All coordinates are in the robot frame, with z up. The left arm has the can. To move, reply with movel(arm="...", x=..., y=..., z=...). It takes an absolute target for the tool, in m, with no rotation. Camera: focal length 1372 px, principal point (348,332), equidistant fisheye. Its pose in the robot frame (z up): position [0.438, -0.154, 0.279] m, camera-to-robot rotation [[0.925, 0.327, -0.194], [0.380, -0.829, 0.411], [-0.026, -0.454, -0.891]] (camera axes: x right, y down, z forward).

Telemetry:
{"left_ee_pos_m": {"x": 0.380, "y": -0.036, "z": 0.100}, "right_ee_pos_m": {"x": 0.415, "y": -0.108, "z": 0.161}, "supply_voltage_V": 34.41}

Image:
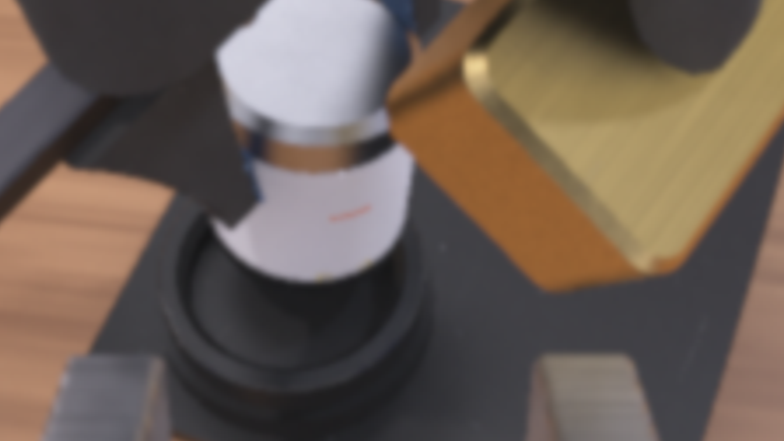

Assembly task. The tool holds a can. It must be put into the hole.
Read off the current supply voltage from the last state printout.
34.41 V
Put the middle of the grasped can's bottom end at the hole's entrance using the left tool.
movel(arm="left", x=0.380, y=-0.045, z=0.098)
